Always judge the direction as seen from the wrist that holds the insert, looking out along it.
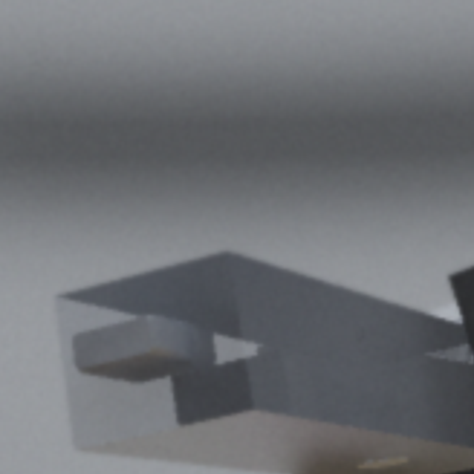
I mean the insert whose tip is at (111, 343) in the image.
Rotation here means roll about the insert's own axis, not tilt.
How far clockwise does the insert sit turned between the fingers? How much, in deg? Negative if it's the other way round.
-6.7
